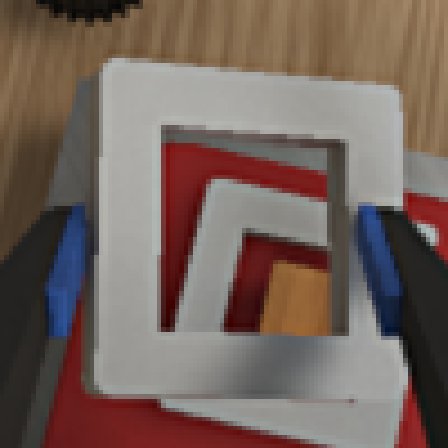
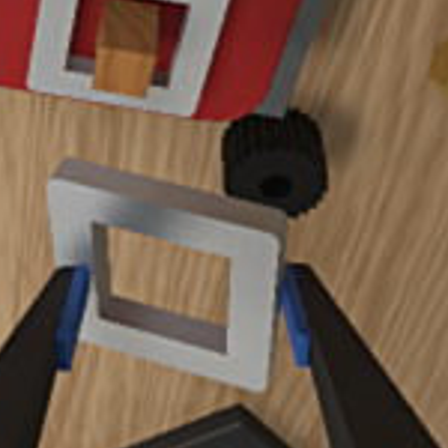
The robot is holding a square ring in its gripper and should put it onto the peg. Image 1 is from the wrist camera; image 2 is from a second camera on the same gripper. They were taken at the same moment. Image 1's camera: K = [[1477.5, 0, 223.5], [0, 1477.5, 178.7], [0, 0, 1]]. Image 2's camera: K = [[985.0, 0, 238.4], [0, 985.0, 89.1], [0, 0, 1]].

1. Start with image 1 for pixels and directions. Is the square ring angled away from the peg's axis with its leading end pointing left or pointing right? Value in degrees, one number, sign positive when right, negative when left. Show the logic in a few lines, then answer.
Leading end at (238, 238)
10 mm back along its center line: (278, 224)
If it were straight, that would be at (239, 218)
The difference has a component of 39.0 px right
At about 11.11 px/mm, that's 39.0 / 11.11 = 3.5 mm
Its tail end leans asin(3.5 / 10) = 20° that way, so its leading end points left
So: -20
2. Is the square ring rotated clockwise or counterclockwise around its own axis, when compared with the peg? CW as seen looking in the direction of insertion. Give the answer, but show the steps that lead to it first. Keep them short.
Across its leading end, its midline runs from (237, 399) to (239, 82)
Matched to the peg, that would run from (203, 394) to (272, 89)
So it's rolled about 13° counterclockwise
So: Counterclockwise
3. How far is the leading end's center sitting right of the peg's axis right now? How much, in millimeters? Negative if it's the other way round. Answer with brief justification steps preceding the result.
Leading end at (238, 238), peg at (303, 305)
Gap along the axis ≈ 40.1 mm
Pushed straight on, it lands at (235, 295)
Its miss has a component of 68.3 px left
Scale that way ≈ 8.14 px/mm
Offset = 68.3 / 8.14 = 8.4 mm
So: -8.4
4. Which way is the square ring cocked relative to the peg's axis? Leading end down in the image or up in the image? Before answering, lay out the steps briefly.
Leading end at (238, 238)
10 mm back along its center line: (278, 224)
If it were straight, that would be at (239, 218)
The difference has a component of 5.0 px down in the image
At about 10.92 px/mm, that's 5.0 / 10.92 = 0.5 mm
Its tail end leans asin(0.5 / 10) = 3° that way, so its leading end points up in the image
So: Up
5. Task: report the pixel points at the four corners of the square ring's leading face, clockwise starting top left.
(88, 68), (380, 96), (383, 401), (80, 396)
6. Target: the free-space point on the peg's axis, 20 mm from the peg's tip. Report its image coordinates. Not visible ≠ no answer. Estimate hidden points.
(313, 281)
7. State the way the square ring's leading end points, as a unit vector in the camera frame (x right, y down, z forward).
[-0.35, 0.15, 0.92]
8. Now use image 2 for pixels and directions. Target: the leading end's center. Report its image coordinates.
(173, 265)
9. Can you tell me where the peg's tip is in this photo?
(123, 73)
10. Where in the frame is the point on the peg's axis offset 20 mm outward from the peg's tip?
(117, 156)
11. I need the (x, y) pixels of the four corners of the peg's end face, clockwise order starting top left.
(100, 46), (156, 56), (145, 98), (91, 89)
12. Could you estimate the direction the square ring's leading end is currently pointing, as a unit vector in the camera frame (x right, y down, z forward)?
[0.31, -0.56, 0.77]
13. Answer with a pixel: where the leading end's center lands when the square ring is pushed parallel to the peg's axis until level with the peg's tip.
(174, 79)
